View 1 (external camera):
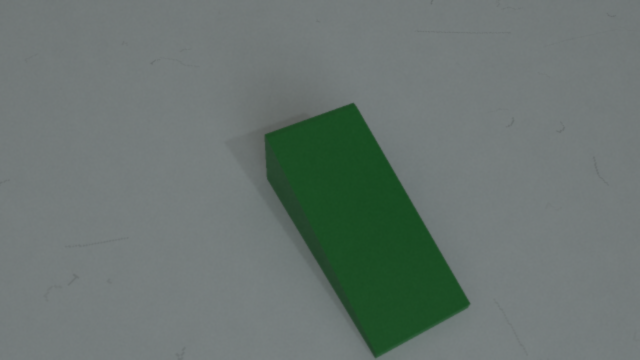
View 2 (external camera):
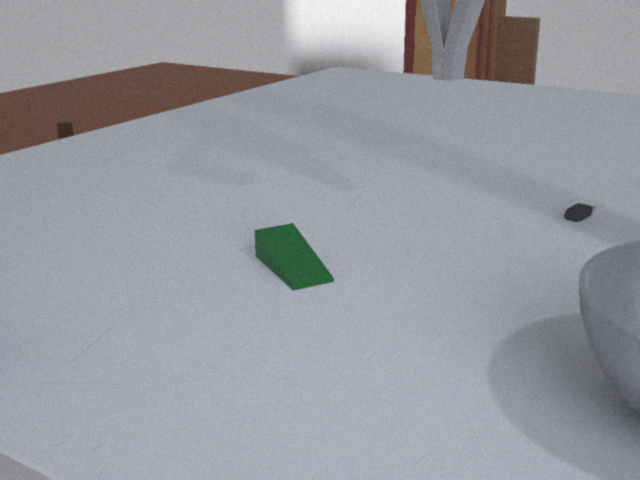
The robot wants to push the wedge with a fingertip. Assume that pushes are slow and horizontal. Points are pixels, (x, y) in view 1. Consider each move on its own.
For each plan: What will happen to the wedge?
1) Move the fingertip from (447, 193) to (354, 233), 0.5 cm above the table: It slides, and turns clockwise by about 40° (seen from above).
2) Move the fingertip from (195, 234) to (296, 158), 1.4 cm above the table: It slides, and turns clockwise by about 25° (seen from above).
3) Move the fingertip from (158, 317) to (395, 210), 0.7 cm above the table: It slides, and turns counterclockwise by about 35° (seen from above).
